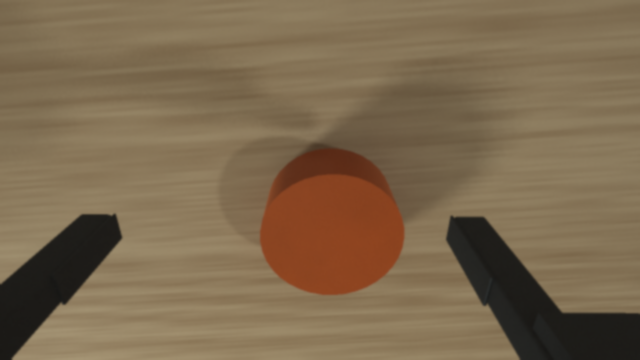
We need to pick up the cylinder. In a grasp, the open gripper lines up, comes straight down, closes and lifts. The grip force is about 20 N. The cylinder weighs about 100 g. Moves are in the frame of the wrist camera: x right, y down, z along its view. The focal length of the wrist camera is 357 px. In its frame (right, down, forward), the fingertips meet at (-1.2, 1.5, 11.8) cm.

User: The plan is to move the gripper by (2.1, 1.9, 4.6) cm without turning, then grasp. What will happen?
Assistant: The fingers miss it, and close on air.
